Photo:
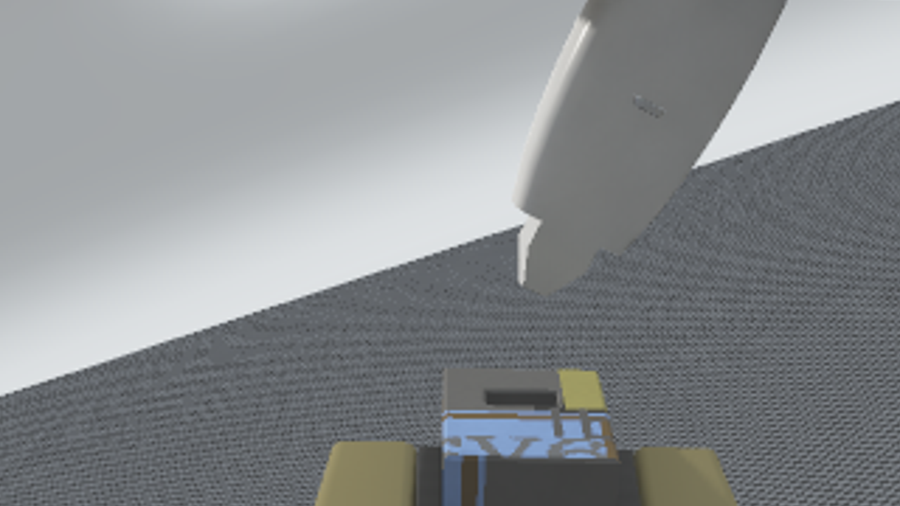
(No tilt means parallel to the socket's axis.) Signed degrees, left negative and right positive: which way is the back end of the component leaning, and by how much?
+26°
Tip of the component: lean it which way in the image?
Right
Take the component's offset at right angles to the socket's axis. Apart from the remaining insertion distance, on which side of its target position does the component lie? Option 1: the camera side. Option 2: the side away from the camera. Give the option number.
1
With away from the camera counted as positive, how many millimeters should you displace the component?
7.9 mm
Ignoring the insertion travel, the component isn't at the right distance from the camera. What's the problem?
It's too close to the camera.
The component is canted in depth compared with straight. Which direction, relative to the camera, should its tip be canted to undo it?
Away from the camera
